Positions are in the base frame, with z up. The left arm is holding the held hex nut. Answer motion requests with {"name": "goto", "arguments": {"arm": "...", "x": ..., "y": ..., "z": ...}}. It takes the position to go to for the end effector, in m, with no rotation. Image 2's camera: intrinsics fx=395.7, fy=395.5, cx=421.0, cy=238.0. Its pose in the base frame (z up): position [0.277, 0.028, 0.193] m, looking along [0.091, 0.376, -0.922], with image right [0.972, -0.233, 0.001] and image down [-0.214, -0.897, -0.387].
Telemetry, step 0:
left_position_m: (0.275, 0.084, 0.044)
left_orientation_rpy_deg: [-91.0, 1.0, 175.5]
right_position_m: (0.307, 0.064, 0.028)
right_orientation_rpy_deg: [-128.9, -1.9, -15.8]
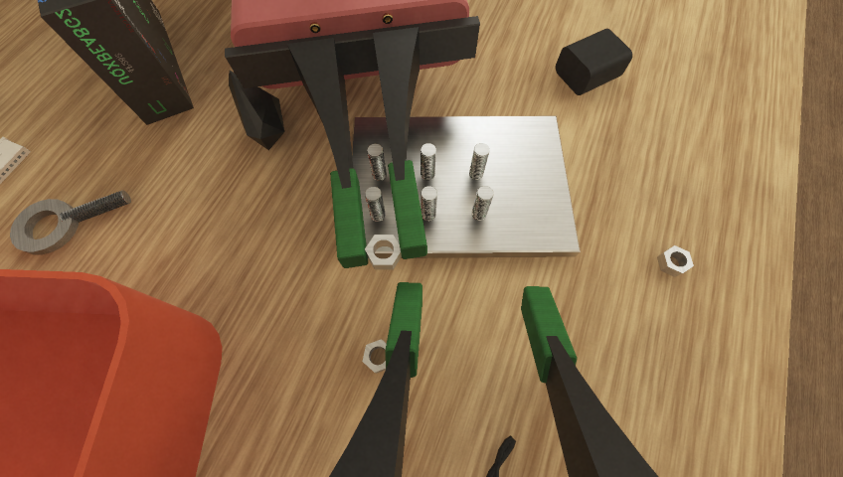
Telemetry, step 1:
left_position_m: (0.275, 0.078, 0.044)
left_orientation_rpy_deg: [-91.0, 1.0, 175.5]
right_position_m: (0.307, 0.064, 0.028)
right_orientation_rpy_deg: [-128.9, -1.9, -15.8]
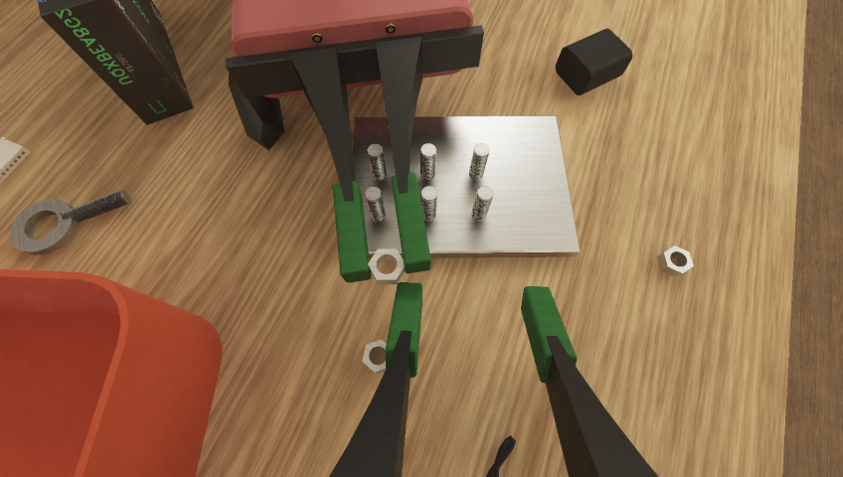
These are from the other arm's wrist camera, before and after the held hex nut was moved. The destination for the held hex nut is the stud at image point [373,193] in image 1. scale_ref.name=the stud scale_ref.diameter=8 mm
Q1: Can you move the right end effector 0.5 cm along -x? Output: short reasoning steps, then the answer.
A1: Now at (0.307, 0.064, 0.028)
Move by (-0.005, 0.000, 0.000)
x: 0.307 - 0.005 = 0.302
y: 0.064 + 0.000 = 0.064
z: 0.028 + 0.000 = 0.028
So: {"name": "goto", "arguments": {"arm": "right", "x": 0.302, "y": 0.064, "z": 0.028}}
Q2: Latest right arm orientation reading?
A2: [-128.9, -1.9, -15.8]
